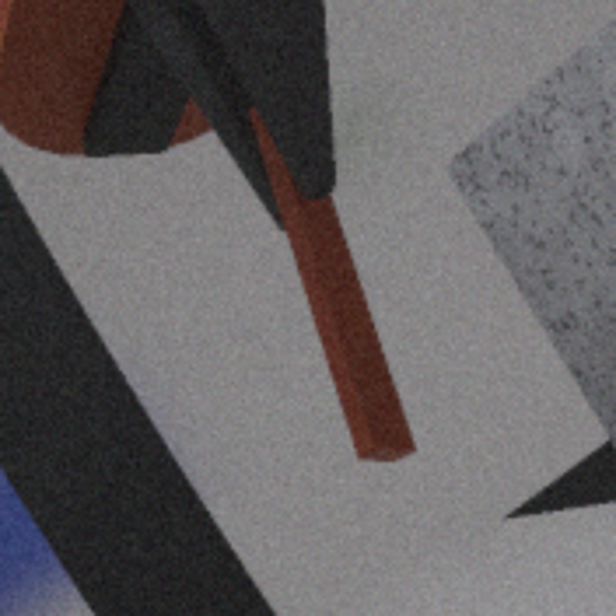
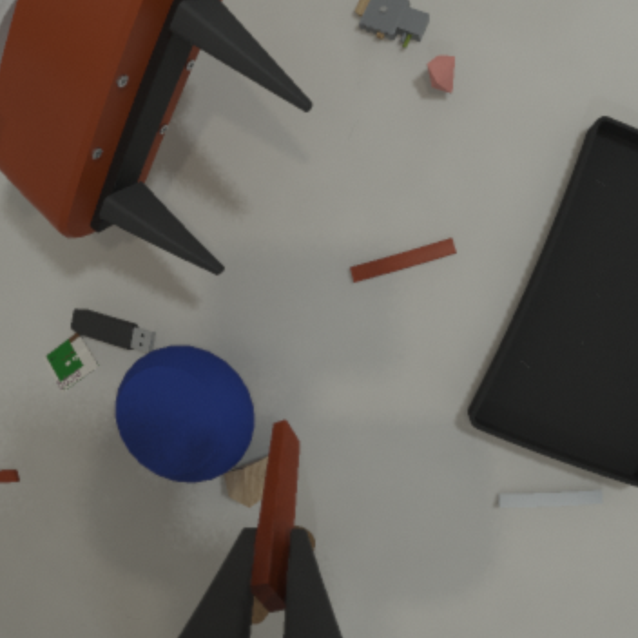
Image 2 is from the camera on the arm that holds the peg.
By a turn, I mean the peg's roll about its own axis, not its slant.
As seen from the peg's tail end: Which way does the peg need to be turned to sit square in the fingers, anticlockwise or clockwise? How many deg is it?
Clockwise, 25.0 degrees
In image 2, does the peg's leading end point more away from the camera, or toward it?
Away
